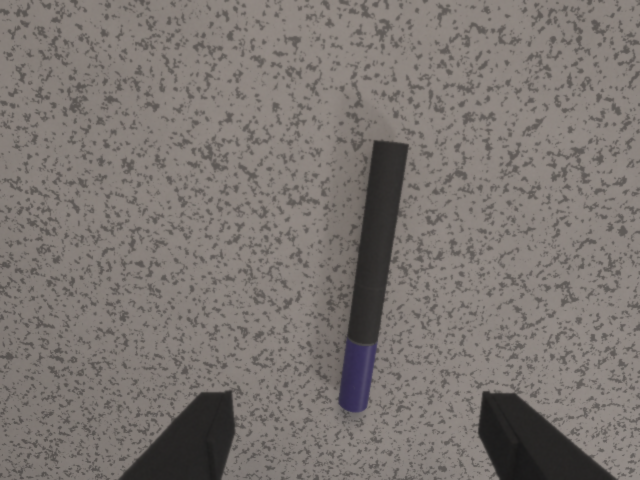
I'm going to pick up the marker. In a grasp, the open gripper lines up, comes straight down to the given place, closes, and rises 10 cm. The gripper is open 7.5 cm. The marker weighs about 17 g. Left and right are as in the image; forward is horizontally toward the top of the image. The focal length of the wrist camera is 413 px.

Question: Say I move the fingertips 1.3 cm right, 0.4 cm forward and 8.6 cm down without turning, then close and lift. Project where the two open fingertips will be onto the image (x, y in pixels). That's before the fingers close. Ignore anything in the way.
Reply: (297, 287) and (447, 287)

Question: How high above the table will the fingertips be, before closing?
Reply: 0.8 cm

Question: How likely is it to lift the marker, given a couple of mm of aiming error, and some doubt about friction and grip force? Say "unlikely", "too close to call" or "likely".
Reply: too close to call
